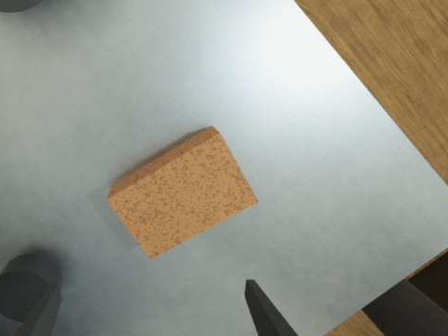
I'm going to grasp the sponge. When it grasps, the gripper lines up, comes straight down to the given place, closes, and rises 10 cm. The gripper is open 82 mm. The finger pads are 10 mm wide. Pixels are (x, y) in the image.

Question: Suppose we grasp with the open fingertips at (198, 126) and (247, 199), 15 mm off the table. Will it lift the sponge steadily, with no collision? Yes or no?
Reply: Yes
